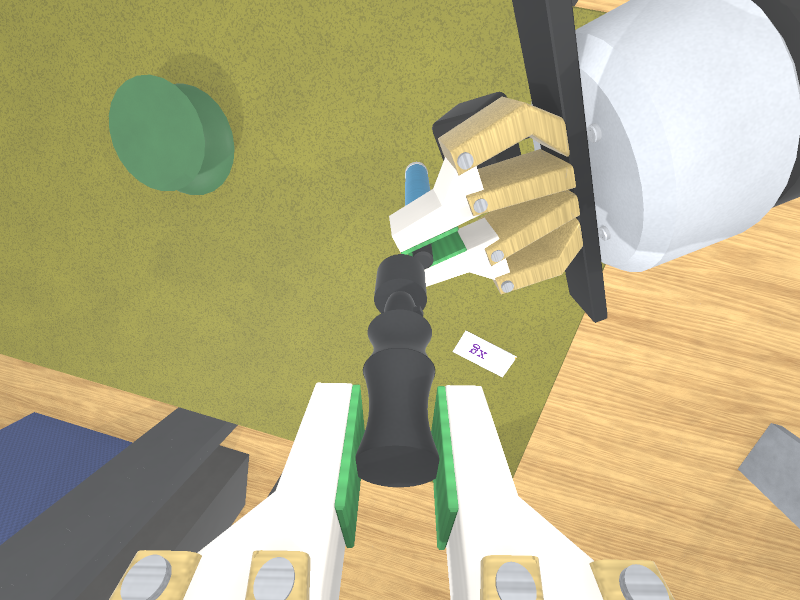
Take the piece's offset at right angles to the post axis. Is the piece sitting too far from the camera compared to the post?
No
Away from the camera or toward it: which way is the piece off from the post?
toward
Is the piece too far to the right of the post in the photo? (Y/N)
N
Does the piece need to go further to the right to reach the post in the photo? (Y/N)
Y
